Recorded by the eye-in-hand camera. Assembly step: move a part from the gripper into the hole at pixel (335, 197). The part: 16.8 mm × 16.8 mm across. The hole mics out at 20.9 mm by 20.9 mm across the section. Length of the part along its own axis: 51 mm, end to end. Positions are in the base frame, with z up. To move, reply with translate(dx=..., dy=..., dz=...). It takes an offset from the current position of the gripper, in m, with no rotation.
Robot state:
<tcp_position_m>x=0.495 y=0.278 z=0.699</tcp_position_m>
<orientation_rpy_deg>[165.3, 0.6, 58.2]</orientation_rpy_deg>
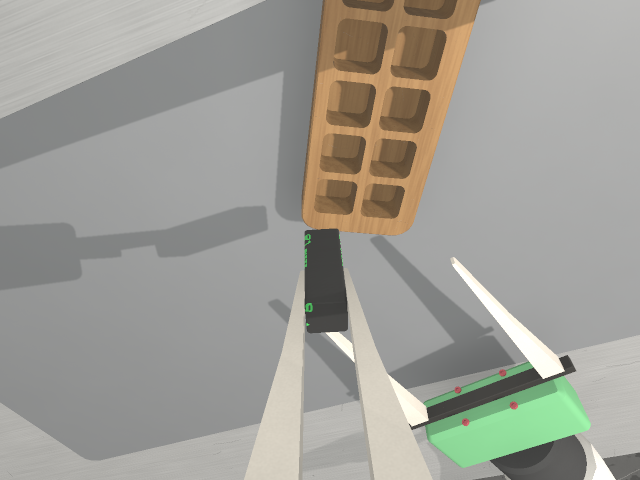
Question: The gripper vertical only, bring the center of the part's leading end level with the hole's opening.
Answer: translate(dx=0.000, dy=0.000, dz=-0.026)
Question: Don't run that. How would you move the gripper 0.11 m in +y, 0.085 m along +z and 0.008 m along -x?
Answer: translate(dx=-0.008, dy=0.110, dz=0.085)
